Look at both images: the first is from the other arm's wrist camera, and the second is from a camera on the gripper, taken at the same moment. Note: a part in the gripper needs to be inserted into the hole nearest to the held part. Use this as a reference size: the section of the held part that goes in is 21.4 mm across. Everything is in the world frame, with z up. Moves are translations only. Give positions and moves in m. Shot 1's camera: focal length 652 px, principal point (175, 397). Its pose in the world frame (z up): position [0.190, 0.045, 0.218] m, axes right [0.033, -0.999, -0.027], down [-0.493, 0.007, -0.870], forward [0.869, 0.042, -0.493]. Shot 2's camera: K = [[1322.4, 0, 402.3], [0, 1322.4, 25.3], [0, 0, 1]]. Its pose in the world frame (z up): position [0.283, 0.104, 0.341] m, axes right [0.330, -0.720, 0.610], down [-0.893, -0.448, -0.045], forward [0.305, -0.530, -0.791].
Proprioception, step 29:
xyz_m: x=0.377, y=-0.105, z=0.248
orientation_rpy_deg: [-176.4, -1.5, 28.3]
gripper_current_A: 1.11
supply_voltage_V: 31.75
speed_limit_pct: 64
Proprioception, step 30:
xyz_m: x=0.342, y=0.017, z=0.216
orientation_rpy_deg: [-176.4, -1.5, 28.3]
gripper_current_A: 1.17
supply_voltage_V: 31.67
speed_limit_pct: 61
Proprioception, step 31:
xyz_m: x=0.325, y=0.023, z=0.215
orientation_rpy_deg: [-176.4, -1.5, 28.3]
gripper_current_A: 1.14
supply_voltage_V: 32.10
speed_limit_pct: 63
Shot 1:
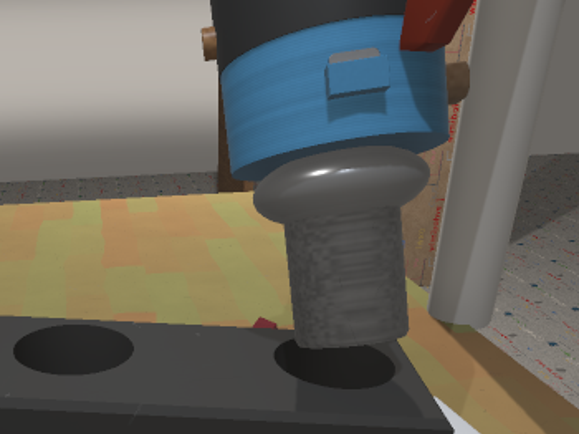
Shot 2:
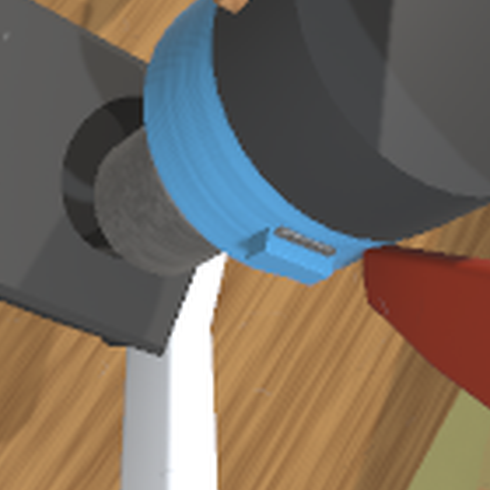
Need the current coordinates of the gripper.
x=0.325, y=0.023, z=0.215
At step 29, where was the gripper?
x=0.377, y=-0.105, z=0.248
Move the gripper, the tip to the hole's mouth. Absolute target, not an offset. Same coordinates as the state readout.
x=0.328, y=0.025, z=0.209
